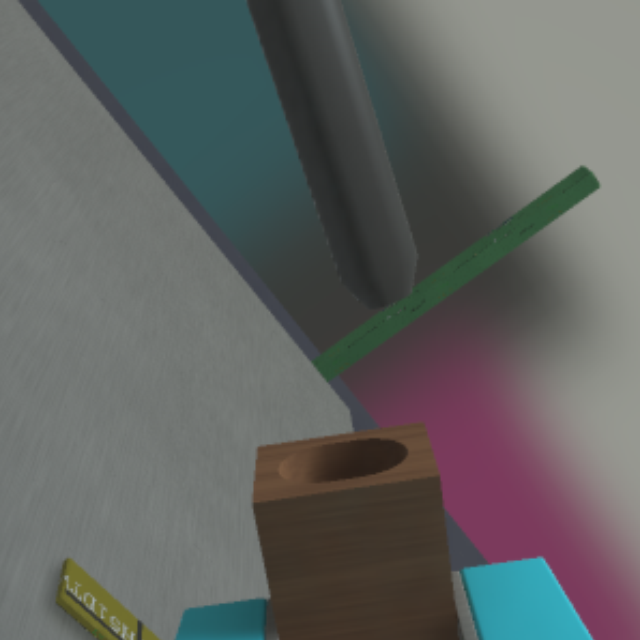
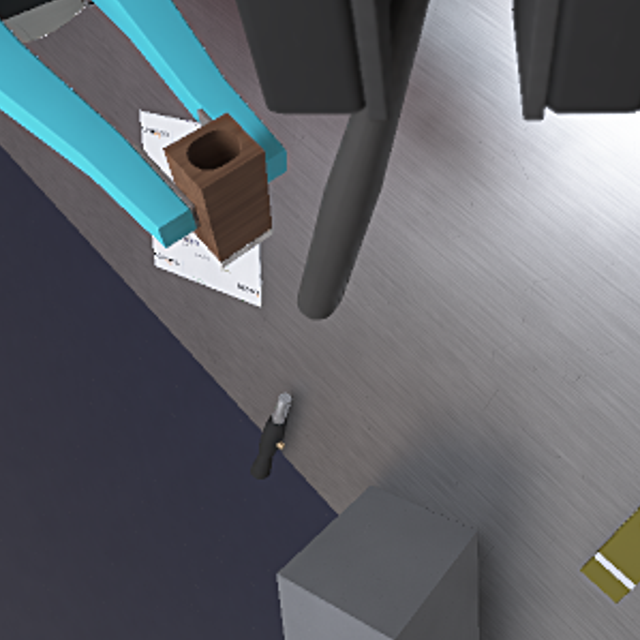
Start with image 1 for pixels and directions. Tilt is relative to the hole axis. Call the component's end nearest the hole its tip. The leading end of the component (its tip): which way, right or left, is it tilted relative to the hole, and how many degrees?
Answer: Right, 10°
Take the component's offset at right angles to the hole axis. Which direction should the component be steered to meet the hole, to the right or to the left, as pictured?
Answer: It should be steered to the left.
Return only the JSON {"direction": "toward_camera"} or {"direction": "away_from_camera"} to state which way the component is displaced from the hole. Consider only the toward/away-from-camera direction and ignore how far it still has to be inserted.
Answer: {"direction": "away_from_camera"}
